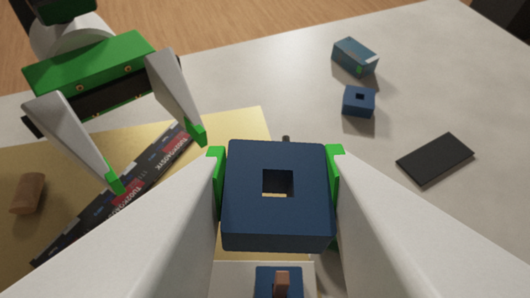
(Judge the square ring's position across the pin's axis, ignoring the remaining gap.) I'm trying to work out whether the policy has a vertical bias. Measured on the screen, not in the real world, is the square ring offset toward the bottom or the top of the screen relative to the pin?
Top
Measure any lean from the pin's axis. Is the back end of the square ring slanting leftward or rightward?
It slants rightward.
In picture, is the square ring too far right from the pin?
No
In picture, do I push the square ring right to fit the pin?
Yes
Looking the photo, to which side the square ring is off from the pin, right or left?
Left
